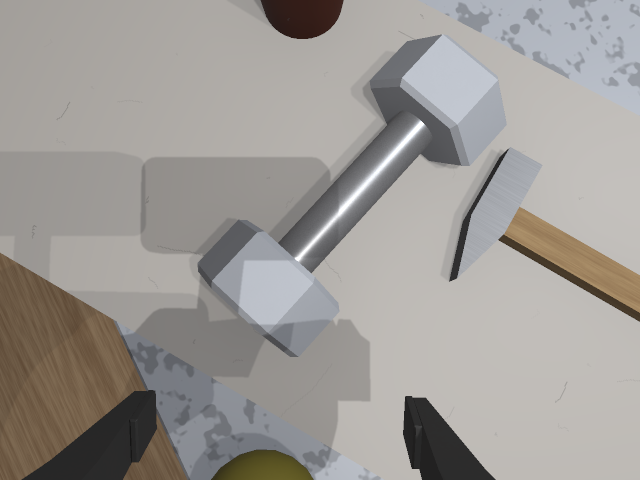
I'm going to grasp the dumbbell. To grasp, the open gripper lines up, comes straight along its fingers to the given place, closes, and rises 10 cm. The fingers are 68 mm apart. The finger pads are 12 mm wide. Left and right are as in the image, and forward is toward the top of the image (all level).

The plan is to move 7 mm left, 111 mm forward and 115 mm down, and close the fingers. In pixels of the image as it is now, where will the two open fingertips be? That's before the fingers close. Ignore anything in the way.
(213, 147) and (352, 150)

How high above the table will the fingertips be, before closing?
63 mm

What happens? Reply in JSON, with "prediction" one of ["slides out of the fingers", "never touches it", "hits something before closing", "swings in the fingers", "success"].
{"prediction": "never touches it"}
